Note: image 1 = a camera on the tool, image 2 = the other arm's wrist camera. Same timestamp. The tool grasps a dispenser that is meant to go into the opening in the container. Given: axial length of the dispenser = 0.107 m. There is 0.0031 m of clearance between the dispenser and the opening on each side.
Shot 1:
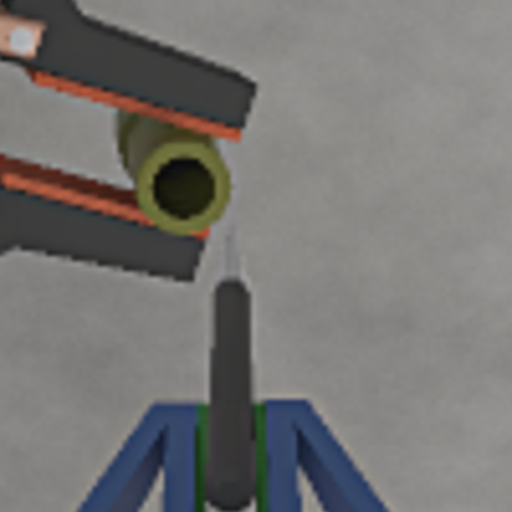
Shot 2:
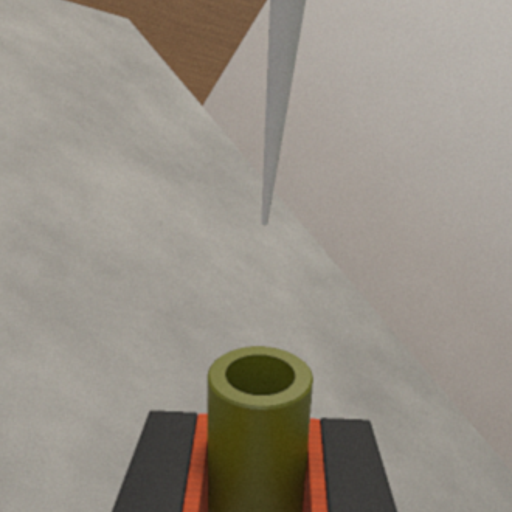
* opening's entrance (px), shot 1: (183, 188)
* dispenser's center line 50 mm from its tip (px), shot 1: (231, 320)
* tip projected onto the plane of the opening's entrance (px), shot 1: (218, 197)
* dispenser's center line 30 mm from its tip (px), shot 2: (285, 27)
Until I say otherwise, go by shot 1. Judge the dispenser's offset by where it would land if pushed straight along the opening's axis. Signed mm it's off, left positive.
-6.1 mm
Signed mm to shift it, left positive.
6.1 mm
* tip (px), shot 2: (264, 223)
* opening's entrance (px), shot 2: (260, 374)
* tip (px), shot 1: (232, 226)
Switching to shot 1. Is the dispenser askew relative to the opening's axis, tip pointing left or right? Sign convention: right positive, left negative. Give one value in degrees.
6
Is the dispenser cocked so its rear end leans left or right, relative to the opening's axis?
left
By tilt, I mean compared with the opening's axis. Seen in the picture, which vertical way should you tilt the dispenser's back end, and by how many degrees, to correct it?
Up, 2°
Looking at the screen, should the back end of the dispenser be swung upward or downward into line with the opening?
upward
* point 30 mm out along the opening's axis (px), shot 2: (266, 203)
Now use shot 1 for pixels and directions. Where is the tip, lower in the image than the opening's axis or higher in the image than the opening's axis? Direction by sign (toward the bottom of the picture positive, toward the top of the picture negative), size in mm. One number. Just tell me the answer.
1.8
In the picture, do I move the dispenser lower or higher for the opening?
Move it higher in the picture.
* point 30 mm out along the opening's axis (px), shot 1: (197, 225)
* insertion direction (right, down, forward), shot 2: [0.03, 0.82, 0.58]
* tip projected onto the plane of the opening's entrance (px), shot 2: (259, 351)
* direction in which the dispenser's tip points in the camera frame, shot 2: [-0.02, 0.76, 0.65]
